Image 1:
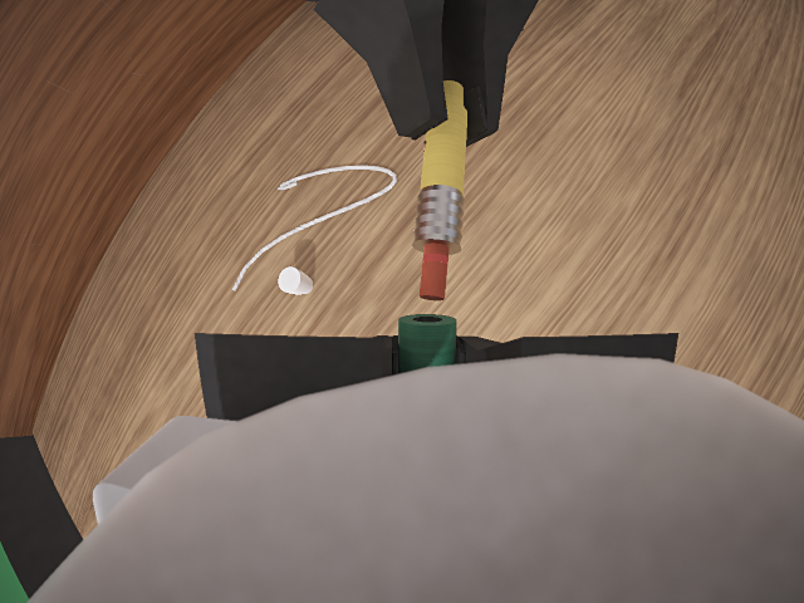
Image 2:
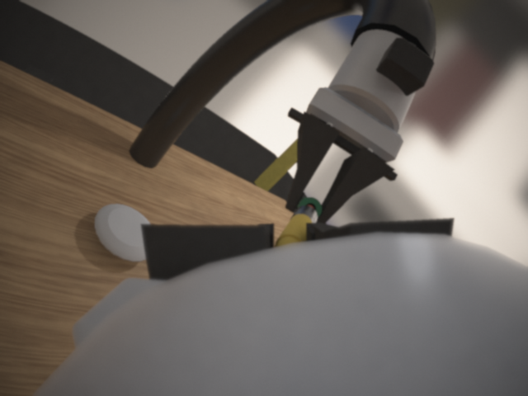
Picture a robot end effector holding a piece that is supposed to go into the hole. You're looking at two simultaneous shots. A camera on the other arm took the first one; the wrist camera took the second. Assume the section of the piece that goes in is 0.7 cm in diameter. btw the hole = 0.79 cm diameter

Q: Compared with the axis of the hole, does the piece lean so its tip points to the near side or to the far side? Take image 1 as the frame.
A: Near side
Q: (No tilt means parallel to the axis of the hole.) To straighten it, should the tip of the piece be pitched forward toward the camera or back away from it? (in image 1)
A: The tip should be pitched back away from the camera.
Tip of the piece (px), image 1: (431, 298)
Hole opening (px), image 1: (427, 319)
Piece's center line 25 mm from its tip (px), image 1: (439, 212)
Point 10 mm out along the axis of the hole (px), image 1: (428, 281)
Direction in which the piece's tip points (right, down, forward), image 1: [-0.11, 0.98, -0.18]
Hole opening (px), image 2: (310, 208)
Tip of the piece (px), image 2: (308, 210)
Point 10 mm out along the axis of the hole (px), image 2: (312, 209)
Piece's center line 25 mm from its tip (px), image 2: (302, 222)
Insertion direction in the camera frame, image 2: [0.04, 0.00, 1.00]
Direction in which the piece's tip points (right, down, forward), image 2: [0.30, -0.22, 0.93]
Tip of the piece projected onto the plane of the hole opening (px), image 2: (307, 209)
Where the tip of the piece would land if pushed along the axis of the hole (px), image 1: (431, 318)
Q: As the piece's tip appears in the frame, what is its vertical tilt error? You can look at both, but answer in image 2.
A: Tip tilted up
